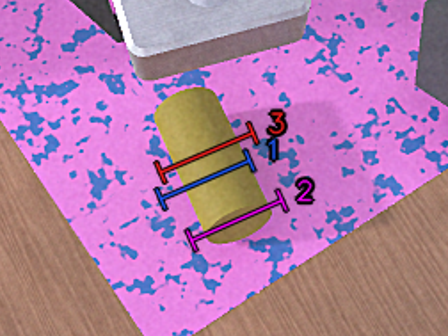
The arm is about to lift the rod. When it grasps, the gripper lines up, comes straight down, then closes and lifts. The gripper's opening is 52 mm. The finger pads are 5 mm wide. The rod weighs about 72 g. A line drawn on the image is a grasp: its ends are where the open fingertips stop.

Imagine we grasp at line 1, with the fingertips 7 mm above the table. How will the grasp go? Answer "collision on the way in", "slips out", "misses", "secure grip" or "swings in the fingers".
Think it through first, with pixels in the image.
Open fingertips: (160, 199) and (249, 160)
Way in: clear.
The fingers overlap it by 29 mm from their tips.
Width at the pads: 36 mm
Once gripped, the pads press on it head-on.
Weight: about 72 g
Center of mass: (211, 165), 1 mm horizontally from the middle of where it's gripped
The pads can hold that.
Answer: secure grip
